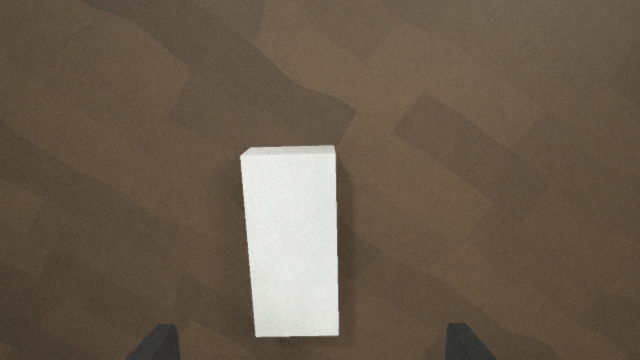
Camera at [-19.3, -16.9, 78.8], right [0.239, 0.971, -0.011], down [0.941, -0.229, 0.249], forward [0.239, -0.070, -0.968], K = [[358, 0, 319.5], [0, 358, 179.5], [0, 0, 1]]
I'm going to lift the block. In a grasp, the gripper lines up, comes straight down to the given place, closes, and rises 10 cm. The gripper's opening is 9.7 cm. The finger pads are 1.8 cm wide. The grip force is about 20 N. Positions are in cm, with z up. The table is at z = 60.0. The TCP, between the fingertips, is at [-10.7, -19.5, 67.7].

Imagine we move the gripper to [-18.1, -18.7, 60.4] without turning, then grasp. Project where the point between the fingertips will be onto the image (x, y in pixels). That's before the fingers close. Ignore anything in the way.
[295, 118]

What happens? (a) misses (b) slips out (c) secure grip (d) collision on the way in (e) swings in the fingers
a

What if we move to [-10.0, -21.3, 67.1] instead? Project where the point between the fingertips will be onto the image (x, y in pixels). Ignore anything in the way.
[271, 354]

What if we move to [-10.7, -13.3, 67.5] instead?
[479, 303]
